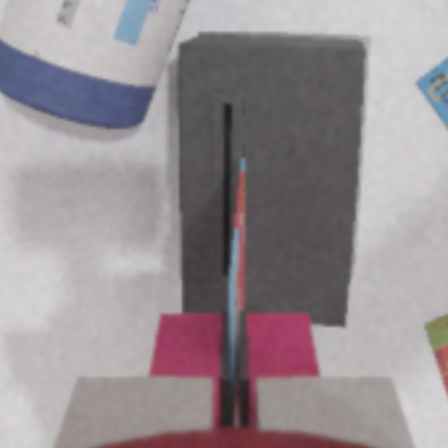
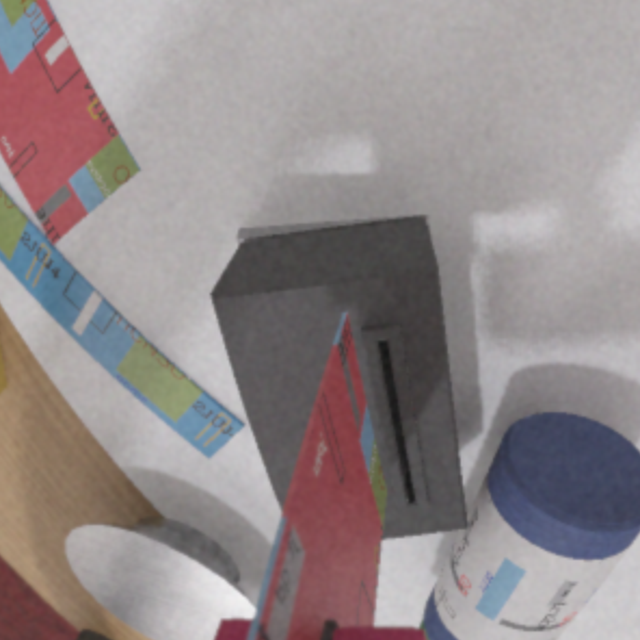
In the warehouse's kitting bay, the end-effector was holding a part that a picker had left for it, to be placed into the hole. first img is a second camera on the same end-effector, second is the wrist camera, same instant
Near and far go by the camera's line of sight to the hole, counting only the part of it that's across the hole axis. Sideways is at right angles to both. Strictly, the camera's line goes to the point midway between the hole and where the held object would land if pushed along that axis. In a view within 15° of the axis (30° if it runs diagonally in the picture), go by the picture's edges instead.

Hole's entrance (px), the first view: [226, 194]
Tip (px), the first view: [242, 244]
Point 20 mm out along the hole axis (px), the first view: [215, 216]
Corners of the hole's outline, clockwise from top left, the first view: [223, 105], [231, 105], [229, 277], [222, 277]
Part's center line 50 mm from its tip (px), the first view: [238, 322]
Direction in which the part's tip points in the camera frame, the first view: [0.03, -0.42, 0.91]
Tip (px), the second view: [366, 411]
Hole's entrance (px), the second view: [398, 432]
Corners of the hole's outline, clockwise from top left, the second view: [377, 342], [387, 341], [416, 503], [408, 504]
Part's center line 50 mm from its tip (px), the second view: [338, 581]
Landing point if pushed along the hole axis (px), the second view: [366, 394]
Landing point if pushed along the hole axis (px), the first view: [245, 236]

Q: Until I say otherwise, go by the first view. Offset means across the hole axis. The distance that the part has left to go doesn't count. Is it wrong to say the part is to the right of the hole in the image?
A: No

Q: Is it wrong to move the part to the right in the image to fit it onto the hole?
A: Yes

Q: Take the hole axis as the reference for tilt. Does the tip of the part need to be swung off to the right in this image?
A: Yes.

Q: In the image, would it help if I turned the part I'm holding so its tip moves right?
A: Yes

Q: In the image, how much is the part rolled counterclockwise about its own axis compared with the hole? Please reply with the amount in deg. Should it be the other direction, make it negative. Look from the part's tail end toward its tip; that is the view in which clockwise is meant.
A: 1

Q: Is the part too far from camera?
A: Yes

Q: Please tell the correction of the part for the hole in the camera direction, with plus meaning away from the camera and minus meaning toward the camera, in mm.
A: -10.1 mm
